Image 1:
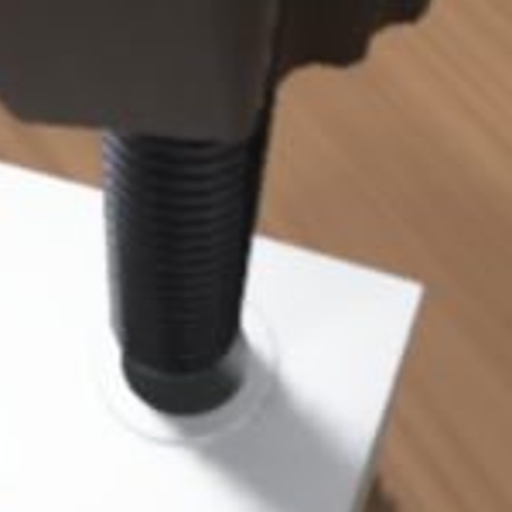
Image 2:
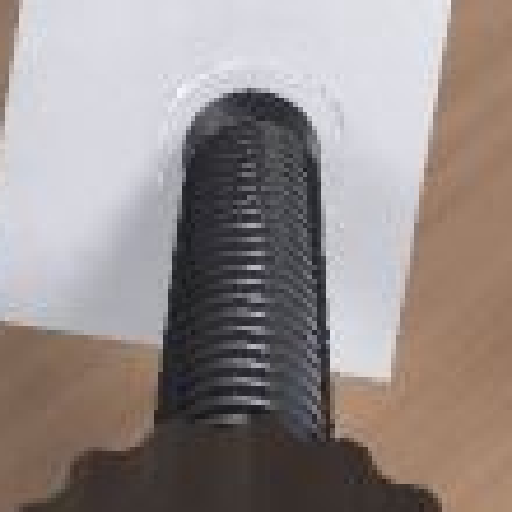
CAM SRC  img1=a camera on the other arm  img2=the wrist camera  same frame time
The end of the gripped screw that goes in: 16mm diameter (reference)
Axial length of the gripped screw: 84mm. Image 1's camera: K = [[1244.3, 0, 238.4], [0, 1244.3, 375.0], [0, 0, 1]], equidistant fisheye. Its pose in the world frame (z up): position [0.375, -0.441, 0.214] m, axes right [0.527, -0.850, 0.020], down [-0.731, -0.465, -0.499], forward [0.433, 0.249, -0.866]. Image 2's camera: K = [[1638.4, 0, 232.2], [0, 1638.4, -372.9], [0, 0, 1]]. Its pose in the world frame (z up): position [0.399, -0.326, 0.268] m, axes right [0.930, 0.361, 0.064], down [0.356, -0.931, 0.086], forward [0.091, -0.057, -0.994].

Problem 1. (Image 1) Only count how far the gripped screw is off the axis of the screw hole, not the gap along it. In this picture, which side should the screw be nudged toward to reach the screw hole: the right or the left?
It should be nudged toward the right.

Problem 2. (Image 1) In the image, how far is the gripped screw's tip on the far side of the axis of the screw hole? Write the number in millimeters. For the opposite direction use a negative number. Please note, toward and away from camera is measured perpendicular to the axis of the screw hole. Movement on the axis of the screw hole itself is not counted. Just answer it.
0

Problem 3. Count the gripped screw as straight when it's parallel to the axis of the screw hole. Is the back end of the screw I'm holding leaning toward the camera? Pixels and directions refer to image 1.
Yes.

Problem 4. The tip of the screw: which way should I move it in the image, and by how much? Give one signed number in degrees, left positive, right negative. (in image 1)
-4°
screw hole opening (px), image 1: [185, 356]
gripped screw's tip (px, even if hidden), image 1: [175, 322]
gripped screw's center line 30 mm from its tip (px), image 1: [181, 187]
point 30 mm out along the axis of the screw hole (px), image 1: [172, 228]
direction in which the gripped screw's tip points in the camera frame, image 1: [-0.07, 0.41, 0.91]
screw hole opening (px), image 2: [251, 157]
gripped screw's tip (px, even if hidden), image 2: [251, 181]
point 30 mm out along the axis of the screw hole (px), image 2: [251, 275]
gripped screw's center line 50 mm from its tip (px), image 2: [241, 470]
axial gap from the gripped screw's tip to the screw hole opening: 9 mm
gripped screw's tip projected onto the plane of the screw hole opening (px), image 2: [251, 151]
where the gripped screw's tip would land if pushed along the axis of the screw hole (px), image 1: [178, 355]
